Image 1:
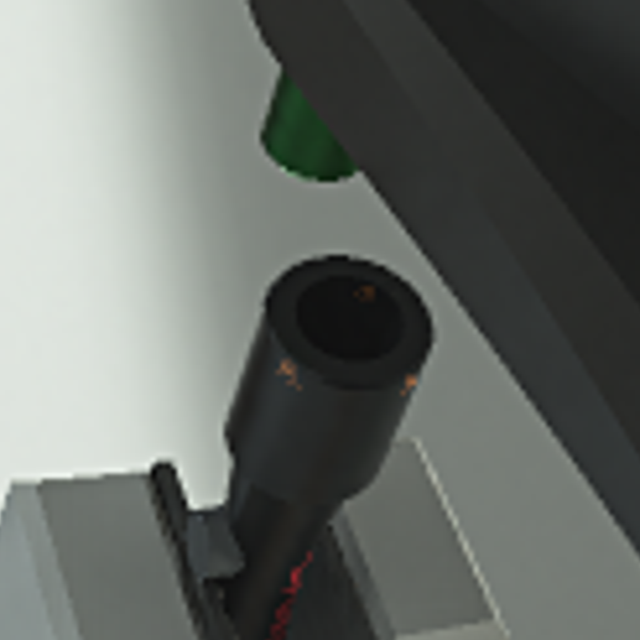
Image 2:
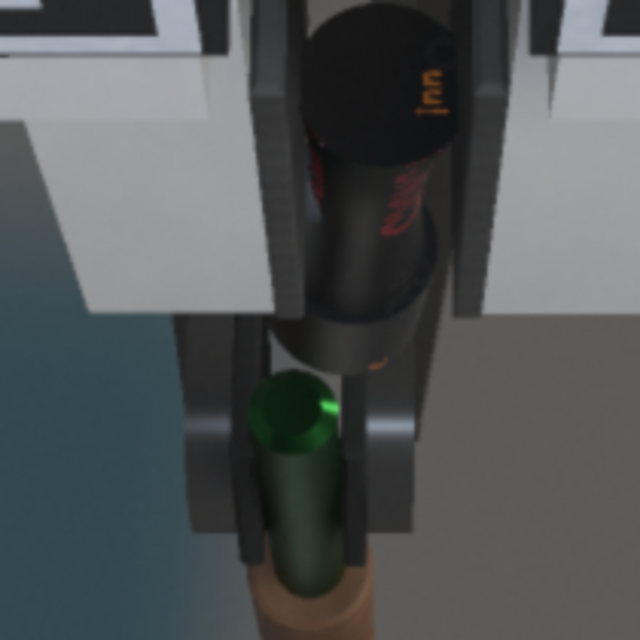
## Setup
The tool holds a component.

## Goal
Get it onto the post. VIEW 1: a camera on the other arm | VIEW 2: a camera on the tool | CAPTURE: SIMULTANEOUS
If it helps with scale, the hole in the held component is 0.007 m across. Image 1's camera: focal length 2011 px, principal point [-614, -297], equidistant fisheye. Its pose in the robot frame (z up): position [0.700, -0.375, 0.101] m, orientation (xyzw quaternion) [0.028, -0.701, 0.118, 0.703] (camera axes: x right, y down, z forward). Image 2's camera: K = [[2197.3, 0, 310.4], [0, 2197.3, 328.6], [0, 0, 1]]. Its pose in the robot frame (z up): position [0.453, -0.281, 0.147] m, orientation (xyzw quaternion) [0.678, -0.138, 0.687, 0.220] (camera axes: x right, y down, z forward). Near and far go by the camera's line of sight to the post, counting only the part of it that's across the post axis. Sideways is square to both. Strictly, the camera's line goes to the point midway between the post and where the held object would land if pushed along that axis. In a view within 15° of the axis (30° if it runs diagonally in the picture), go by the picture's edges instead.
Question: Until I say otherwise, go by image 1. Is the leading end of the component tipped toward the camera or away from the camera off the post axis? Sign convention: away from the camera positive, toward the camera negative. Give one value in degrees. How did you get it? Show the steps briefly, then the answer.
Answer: Leading end at [350, 318]
30 mm back along its center line: [242, 594]
If it were straight, that would be at [219, 616]
The difference has a component of 27.6 px away from the camera
At about 10.77 px/mm, that's 27.6 / 10.77 = 2.6 mm
Its rear end leans asin(2.6 / 30) = 5° that way, so its leading end points toward the camera
So: -5
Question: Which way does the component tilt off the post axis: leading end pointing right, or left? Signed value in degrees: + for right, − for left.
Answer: -2
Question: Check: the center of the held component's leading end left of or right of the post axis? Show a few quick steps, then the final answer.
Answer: Leading end at [350, 318], post at [309, 158]
Gap along the axis ≈ 8.9 mm
Pushed straight on, it lands at [393, 208]
Its miss has a component of 96.1 px right
Scale that way ≈ 16.5 px/mm
Offset = 96.1 / 16.5 = 5.8 mm
So: right
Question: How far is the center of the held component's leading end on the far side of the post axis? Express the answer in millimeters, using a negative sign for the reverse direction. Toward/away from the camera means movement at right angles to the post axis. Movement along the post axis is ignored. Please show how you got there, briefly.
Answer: Image 1: leading end at [350, 318], post at [309, 158]
Image 2: leading end at [342, 300], post at [292, 407]
Let g be the gap along the axis, d the offset away from image 1's camera, and s the offset to the right in image 1
s ≈ 5.8 mm
In image 1 it looks 8.3 mm out along the axis: 0.8 g - 0.6 d + 0.02 s = 8.3
In image 2 it looks 7.0 mm out along the axis: 0.32 g - 0.83 d + 0.45 s = 7.0
Solving: g = 8.8 mm, d = -1.9 mm
So: -1.9
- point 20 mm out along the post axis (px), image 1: [224, 391]
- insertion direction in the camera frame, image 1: [0.00, -0.88, -0.47]
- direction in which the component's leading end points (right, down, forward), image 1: [-0.07, -0.85, -0.52]
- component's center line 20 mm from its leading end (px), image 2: [361, 197]
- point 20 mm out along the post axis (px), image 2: [281, 307]
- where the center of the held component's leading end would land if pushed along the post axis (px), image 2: [343, 344]
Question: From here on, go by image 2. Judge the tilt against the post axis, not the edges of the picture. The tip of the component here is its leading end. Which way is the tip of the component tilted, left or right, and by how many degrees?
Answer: Left, 4 degrees
